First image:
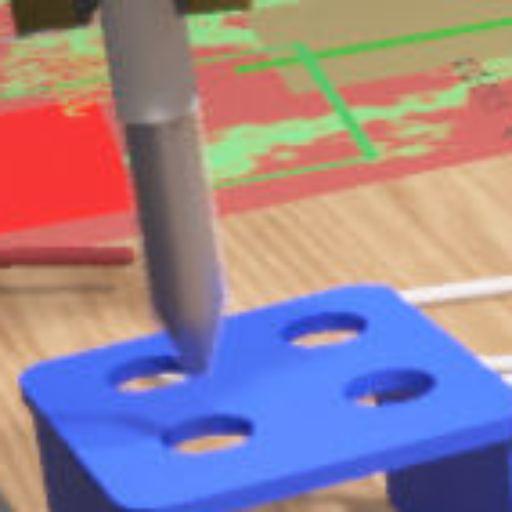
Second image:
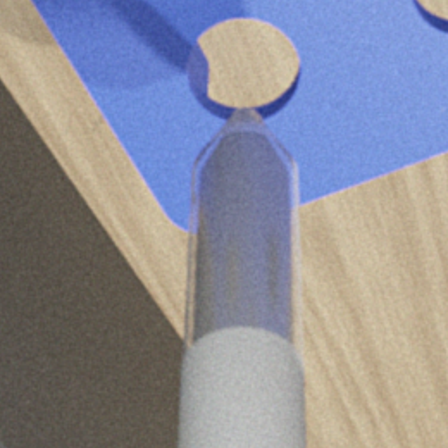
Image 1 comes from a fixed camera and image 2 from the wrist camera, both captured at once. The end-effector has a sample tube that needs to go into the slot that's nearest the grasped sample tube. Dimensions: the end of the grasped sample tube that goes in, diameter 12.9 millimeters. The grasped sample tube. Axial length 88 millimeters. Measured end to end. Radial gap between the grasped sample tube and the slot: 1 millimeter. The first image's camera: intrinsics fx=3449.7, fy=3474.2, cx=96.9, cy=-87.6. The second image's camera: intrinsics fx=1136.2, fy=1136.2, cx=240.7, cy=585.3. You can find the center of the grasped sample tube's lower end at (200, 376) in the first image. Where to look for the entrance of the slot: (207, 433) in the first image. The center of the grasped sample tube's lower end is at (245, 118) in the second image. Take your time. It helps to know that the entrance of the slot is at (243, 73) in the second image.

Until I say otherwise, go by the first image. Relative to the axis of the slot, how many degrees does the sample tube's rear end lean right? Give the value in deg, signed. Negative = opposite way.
0
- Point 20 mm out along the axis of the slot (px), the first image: (189, 312)
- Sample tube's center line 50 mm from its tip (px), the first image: (151, 67)
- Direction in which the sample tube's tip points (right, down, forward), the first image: [0.15, 0.96, 0.23]
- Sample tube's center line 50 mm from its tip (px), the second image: (242, 420)
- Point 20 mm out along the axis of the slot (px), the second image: (243, 171)
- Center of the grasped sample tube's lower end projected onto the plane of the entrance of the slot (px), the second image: (244, 73)
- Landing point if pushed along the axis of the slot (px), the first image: (208, 433)
